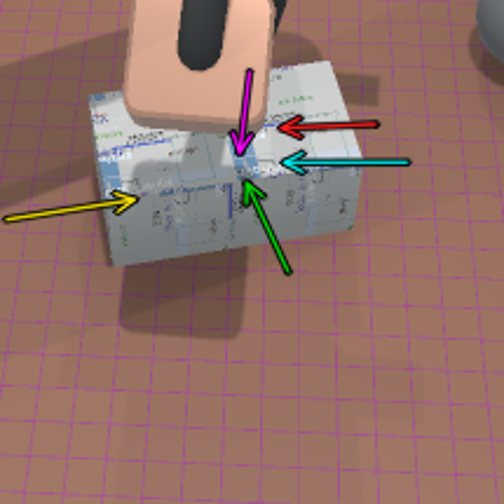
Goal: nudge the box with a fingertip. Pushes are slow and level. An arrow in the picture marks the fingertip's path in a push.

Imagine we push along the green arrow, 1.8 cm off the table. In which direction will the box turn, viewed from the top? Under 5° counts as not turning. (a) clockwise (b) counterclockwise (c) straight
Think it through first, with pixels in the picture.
The push goes from (288, 272) to (246, 183).
In the picture, it goes mostly up.
The center of mass is at (222, 163). Projected to the push's height, it's at (222, 168).
The push's line passes right of the center of mass.
Pushing up, right of the center of mass, turns it counterclockwise.
Answer: b
